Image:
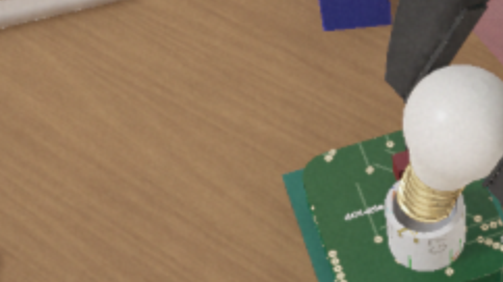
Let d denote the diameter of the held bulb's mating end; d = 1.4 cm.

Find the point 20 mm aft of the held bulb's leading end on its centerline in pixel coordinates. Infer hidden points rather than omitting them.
(448, 149)
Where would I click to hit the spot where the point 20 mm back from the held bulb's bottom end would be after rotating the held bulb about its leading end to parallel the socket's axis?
(421, 149)
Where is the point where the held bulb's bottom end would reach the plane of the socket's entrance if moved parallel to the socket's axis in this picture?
(425, 207)
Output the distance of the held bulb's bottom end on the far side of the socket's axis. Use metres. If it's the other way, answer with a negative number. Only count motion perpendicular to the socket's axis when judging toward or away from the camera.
-0.0009
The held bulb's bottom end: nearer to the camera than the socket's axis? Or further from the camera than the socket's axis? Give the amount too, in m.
nearer, 0.0009 m
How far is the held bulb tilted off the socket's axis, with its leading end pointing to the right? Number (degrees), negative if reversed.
-18
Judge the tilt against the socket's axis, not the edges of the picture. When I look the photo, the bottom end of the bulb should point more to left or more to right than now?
right
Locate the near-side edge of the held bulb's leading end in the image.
(426, 223)
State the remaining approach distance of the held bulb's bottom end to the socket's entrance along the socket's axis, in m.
0.0036 m
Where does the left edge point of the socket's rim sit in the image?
(391, 206)
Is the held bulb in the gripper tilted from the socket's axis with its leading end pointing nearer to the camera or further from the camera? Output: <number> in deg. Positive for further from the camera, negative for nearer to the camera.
0
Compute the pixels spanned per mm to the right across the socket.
4.2
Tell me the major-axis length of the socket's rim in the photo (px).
66 px
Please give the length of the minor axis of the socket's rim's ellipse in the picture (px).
54 px
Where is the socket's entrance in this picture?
(424, 204)
